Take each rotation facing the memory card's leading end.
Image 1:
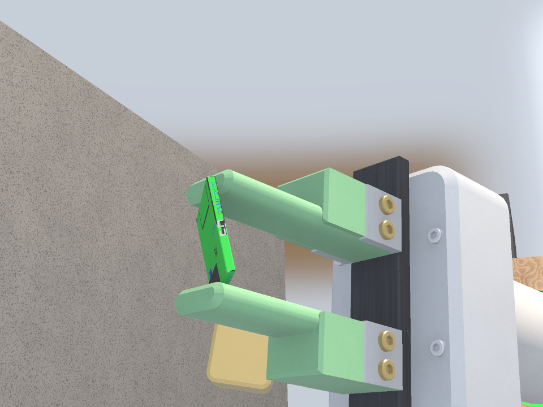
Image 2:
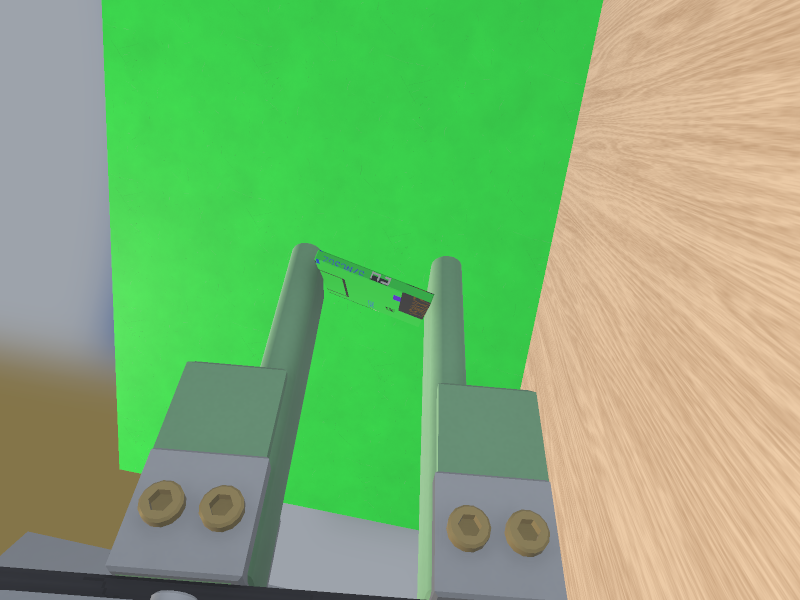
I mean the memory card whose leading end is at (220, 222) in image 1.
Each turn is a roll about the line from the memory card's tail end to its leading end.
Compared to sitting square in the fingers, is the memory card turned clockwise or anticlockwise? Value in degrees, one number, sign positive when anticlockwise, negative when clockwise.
16.3
